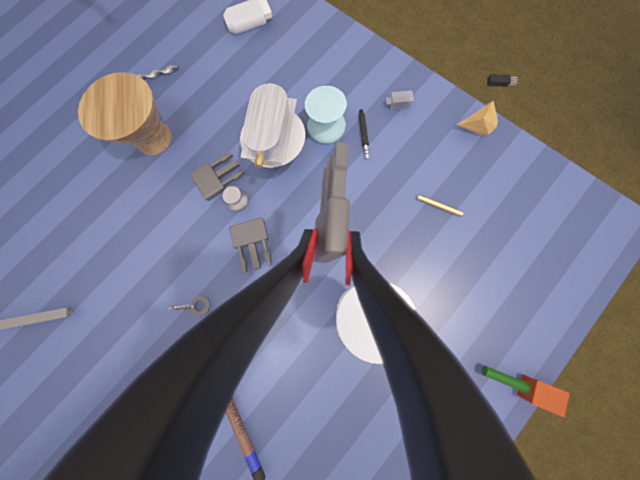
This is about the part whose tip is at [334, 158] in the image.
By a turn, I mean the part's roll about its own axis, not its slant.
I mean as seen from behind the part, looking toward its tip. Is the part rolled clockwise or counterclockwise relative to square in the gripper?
clockwise
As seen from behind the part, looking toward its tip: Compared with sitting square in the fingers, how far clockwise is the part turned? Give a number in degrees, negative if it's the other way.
14
